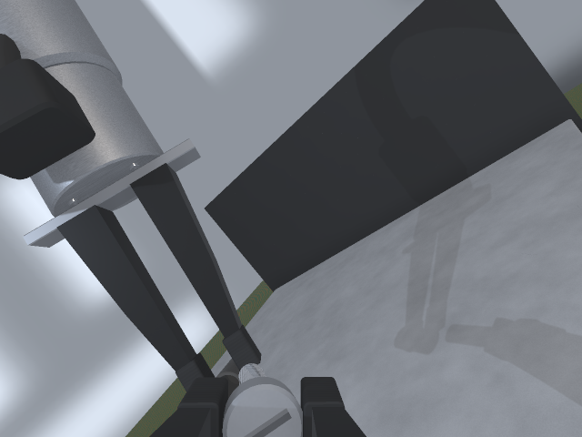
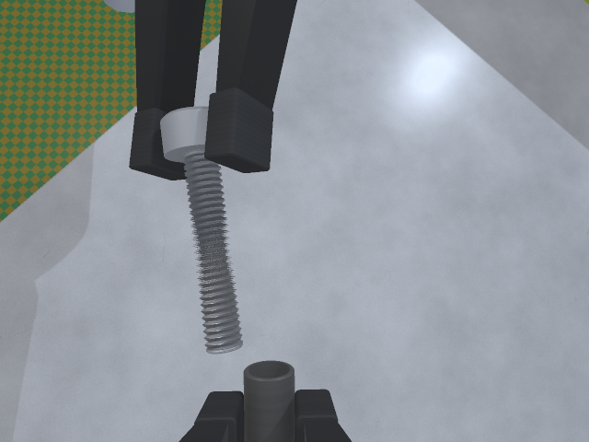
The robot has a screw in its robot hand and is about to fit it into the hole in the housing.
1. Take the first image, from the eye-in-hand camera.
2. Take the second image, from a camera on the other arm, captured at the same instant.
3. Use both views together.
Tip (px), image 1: (251, 376)
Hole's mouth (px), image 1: (227, 389)
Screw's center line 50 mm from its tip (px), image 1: (258, 405)
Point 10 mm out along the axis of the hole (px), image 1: (224, 395)
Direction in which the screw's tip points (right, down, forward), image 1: [-0.14, 0.20, 0.97]
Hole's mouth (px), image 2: (269, 369)
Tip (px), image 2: (224, 348)
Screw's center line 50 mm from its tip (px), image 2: (205, 191)
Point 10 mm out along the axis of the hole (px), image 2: (268, 337)
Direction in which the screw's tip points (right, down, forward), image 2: [0.13, 0.99, -0.05]
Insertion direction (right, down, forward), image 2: [0.01, 1.00, 0.01]
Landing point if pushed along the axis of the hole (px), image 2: (225, 369)
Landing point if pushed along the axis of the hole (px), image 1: (252, 373)
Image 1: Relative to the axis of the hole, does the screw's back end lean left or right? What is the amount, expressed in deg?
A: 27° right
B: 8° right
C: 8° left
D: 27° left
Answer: B
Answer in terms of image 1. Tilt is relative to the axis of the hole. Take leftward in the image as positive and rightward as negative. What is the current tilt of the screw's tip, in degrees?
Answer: 8°
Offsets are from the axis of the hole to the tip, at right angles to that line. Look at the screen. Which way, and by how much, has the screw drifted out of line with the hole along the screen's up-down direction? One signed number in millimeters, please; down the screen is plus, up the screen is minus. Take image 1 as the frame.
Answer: -7 mm
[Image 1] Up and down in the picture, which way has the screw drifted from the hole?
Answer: Up
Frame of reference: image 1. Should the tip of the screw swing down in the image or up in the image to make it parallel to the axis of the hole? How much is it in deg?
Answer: Up, 1°
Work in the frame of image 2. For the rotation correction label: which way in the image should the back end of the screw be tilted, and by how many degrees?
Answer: Right, 6°
